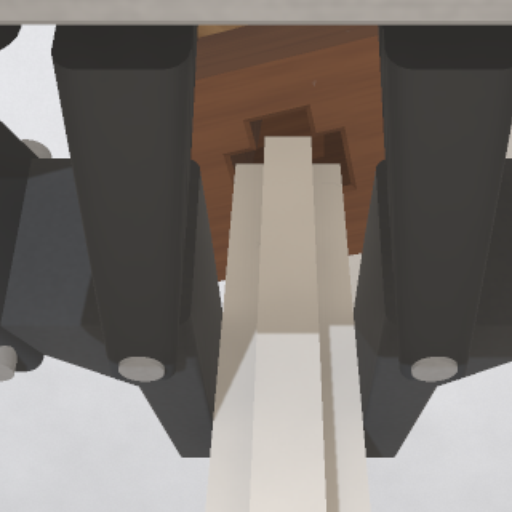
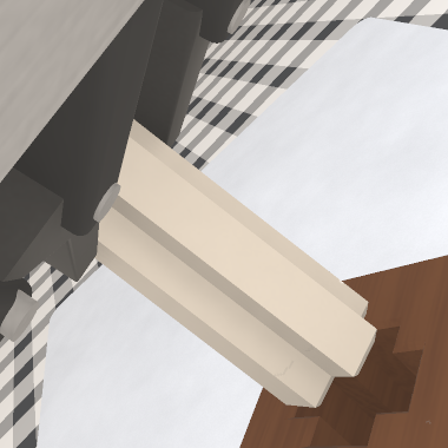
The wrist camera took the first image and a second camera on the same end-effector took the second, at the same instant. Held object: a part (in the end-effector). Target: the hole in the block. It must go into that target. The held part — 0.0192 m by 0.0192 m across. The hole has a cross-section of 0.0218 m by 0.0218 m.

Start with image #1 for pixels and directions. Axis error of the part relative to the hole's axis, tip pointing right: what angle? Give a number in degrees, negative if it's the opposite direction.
-3
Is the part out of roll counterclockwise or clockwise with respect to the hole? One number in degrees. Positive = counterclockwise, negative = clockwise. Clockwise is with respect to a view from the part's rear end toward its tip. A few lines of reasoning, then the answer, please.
Across its tip, its midline runs from (243, 180) to (332, 180)
Matched to the hole, that would run from (245, 189) to (331, 170)
So it's rolled about 14° clockwise
Final answer: -14
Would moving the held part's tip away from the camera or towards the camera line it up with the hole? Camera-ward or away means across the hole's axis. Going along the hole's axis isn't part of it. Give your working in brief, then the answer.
Image #1: tip at (287, 180), hole at (290, 172)
Image #2: tip at (332, 358), hole at (351, 381)
Let g be the gap along the axis, d the offset away from image #1's camera, and s the offset to the right in image #1
s ≈ -0.4 mm
In image #1 it looks 1.5 mm out along the axis: 0.38 g + 0.93 d = 1.5
In image #2 it looks 4.2 mm out along the axis: 0.8 g + 0.56 d - 0.21 s = 4.2
Solving: g = 5.6 mm, d = -0.7 mm
Final answer: away
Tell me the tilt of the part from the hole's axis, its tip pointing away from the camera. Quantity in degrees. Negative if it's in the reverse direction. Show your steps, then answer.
If it were straight, the part would be seen about 23° from end-on
It's seen about 32° from end-on
Its rear end leans 32 - 23 = 9° away from the camera, so its tip points towards the camera
Final answer: -9
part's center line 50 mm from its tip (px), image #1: (287, 369)
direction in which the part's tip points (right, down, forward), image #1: [0.00, -0.73, 0.69]
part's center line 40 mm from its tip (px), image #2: (134, 204)
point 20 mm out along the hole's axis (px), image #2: (267, 302)
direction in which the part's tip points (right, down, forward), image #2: [0.79, 0.61, 0.04]
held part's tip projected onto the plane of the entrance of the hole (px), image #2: (356, 380)
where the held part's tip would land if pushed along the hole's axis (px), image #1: (288, 168)
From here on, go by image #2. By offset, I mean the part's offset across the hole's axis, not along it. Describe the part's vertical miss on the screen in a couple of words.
Too far up
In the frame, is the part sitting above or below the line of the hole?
Above
